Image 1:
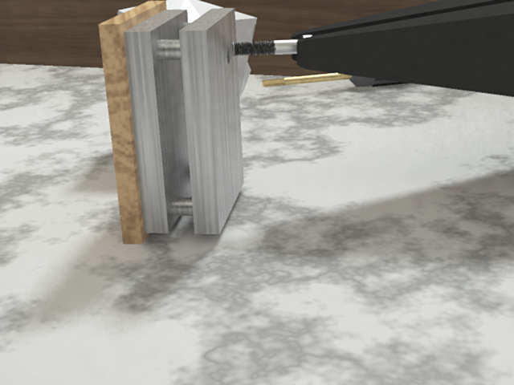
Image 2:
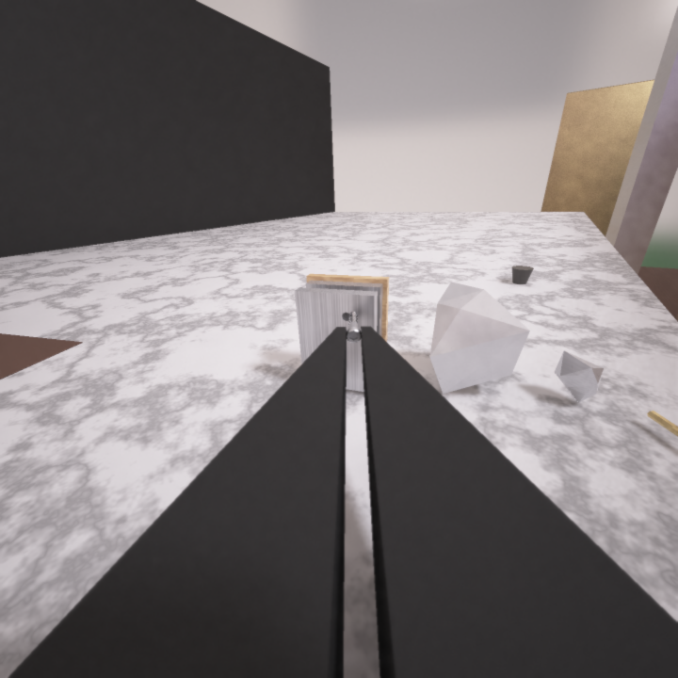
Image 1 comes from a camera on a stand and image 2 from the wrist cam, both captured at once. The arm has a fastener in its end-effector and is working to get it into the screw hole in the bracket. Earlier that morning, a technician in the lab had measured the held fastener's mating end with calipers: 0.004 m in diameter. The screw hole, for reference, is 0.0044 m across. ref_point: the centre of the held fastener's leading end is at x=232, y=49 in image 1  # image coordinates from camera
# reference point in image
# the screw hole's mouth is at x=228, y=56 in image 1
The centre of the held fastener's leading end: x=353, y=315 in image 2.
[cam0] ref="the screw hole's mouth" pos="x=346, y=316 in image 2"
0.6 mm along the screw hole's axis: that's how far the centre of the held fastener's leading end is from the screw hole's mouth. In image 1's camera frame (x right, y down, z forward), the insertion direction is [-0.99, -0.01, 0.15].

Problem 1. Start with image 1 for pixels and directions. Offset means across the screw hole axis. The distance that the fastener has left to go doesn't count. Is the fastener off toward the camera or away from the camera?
away from the camera

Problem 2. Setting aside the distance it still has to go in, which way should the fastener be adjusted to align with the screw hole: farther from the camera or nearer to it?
Nearer

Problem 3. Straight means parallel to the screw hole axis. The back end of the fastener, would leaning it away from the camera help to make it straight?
No

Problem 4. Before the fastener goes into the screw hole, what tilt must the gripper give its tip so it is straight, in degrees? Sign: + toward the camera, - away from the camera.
-16°

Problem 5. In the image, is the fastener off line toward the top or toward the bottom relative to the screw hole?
Toward the top
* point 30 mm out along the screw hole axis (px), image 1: x=338, y=54
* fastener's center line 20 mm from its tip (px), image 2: x=353, y=334
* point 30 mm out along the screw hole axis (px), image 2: x=324, y=343
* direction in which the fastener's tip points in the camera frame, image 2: [0.03, -0.45, 0.89]
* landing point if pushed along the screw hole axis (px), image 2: x=353, y=314
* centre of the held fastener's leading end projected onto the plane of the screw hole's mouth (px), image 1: x=230, y=49

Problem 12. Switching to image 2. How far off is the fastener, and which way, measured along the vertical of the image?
1.4 mm toward the top

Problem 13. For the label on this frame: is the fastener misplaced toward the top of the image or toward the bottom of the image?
Top
